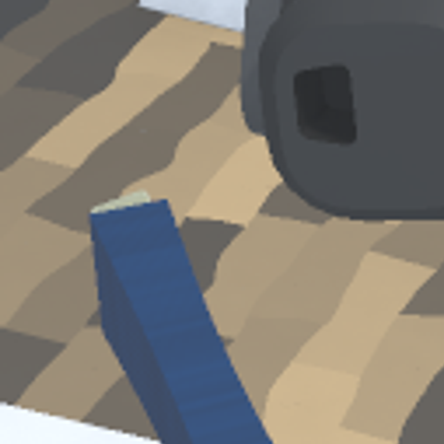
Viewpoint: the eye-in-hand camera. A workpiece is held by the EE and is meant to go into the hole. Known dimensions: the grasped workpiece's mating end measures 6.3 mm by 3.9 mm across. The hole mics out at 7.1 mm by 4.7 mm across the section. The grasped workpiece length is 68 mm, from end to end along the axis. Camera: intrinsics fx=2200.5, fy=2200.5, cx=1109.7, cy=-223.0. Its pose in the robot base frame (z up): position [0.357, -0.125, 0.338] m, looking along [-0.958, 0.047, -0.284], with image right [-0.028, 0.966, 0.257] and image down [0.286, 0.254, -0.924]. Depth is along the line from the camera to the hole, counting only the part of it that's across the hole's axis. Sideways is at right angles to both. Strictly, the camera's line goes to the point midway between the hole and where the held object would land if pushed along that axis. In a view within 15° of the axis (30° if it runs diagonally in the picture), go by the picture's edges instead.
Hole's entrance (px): [324, 105]
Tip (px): [121, 236]
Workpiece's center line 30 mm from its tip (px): [194, 399]
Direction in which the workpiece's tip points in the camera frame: [-0.52, -0.15, 0.84]
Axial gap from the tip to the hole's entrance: 23.9 mm
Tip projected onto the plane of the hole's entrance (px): [248, 100]

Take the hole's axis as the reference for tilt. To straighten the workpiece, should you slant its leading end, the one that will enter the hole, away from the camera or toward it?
toward

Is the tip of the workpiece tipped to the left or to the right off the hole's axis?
Left

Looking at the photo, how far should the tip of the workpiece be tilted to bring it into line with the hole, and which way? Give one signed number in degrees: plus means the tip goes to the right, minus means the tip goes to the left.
19°

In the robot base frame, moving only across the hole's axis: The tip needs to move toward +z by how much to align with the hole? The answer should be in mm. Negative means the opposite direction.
1.1

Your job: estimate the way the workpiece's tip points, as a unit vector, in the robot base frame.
[-0.83, -0.50, -0.23]

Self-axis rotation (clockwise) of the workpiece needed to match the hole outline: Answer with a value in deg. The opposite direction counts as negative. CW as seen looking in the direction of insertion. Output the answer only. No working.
-1

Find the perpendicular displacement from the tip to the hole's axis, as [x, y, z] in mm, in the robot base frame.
[-0.2, 6.0, 1.1]

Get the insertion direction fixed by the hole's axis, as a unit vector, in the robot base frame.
[-1.00, -0.02, -0.03]
